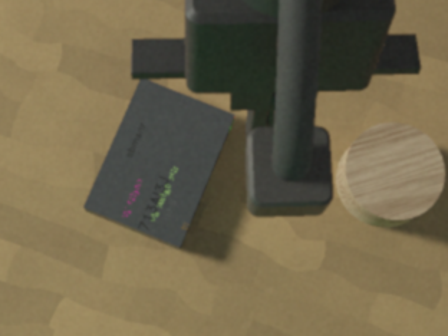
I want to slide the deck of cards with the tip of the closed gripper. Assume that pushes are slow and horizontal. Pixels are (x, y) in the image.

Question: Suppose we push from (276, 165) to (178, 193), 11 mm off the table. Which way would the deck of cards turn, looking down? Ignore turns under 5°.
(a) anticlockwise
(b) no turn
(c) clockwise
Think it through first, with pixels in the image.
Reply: In the image, it goes mostly left.
The center of mass is at (160, 163).
The push's line passes below the center of mass.
Pushing left, below the center of mass, turns it clockwise.
Answer: c
